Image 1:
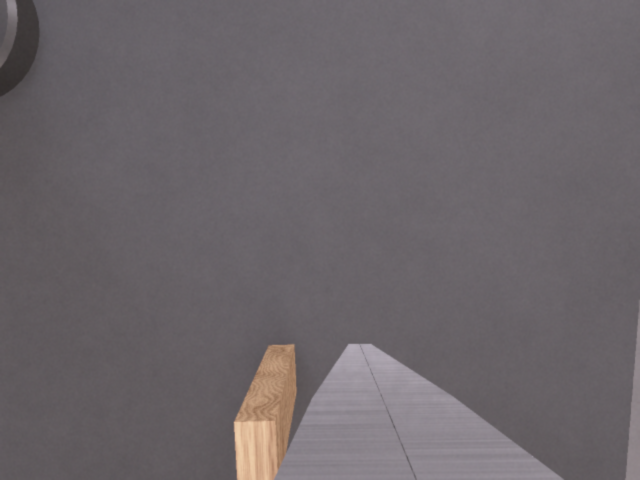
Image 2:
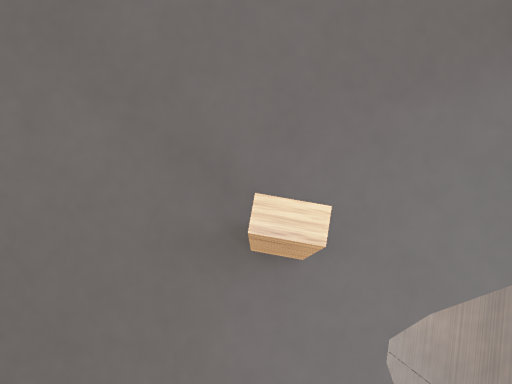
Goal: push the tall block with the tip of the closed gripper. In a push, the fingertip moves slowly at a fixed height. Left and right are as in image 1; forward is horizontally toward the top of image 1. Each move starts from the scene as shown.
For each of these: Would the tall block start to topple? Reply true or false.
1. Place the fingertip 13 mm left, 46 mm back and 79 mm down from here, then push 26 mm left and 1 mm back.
true
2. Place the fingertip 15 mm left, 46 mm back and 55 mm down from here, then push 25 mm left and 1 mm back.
true
